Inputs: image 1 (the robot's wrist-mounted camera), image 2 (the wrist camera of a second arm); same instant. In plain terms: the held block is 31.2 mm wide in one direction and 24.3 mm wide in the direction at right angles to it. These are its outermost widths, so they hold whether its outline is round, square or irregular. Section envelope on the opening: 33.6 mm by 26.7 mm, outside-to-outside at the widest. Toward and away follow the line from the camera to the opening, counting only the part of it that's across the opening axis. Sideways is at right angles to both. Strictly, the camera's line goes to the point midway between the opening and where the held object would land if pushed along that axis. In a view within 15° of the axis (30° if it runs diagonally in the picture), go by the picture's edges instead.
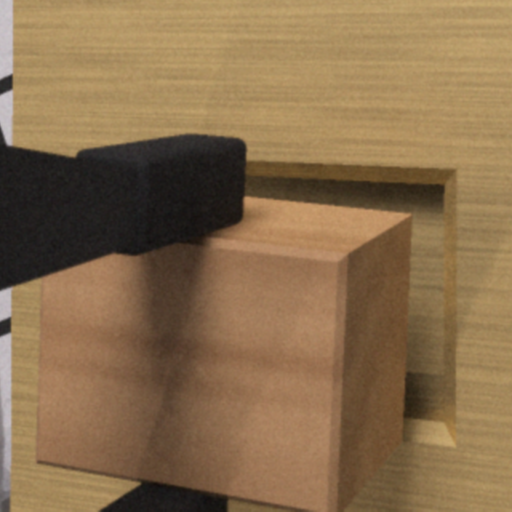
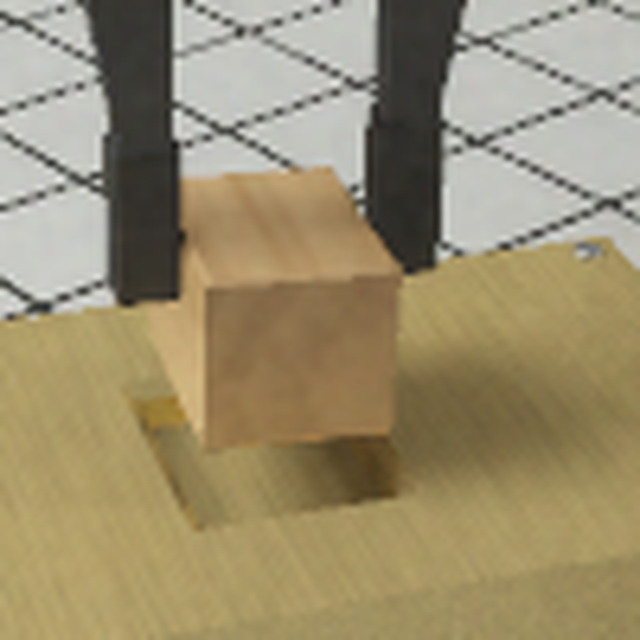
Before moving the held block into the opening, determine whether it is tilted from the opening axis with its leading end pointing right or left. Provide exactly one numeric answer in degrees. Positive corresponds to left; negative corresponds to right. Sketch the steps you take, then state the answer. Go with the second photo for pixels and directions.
Leading end at (267, 386)
20 mm back along its center line: (272, 245)
If it were straight, that would be at (268, 247)
The difference has a component of 3.9 px right
At about 8.0 px/mm, that's 3.9 / 8.0 = 0.5 mm
Its tail end leans asin(0.5 / 20) = 1° that way, so its leading end points left
So: +1

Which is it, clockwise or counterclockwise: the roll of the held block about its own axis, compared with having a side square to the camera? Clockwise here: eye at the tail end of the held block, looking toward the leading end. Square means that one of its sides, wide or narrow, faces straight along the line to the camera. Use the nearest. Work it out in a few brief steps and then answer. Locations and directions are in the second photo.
Across its leading end, its midline runs from (180, 394) to (351, 378)
Square to the camera, that would run from (178, 383) to (355, 390)
So it's rolled about 15° counterclockwise
So: Counterclockwise

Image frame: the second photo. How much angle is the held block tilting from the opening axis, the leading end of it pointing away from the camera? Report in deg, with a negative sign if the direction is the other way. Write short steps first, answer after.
If it were straight, the held block would be seen about 60° from end-on
It's seen about 62° from end-on
Its tail end leans 62 - 60 = 2° farther from the camera, so its leading end points closer to the camera
So: -2

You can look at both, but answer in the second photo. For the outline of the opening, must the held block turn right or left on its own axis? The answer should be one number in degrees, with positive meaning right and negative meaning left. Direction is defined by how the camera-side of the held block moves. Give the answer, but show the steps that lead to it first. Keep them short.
Across its leading end, its midline runs from (180, 394) to (351, 378)
Matched to the opening, that would run from (181, 396) to (350, 376)
So it's rolled about 3° left
So: +3

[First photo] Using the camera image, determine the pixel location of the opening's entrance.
(298, 295)

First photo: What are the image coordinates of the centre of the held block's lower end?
(272, 308)

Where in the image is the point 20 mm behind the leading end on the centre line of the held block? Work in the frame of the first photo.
(196, 355)

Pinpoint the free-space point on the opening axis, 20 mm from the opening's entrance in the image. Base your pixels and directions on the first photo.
(224, 331)

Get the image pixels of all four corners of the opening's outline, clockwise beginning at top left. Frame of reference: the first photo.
(168, 173), (439, 186), (438, 427), (167, 396)

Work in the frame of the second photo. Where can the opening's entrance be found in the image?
(266, 436)

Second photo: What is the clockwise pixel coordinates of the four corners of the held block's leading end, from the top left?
(156, 341), (322, 327), (384, 434), (206, 451)

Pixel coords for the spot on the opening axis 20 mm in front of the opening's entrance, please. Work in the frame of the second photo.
(267, 301)

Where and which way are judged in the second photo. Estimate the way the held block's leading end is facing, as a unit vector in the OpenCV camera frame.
[-0.03, 0.82, 0.56]

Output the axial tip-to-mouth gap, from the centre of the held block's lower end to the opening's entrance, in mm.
7.6 mm

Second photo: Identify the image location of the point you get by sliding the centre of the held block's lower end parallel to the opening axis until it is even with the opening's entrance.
(266, 436)

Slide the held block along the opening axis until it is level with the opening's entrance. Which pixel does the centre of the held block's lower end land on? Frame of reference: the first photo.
(298, 295)
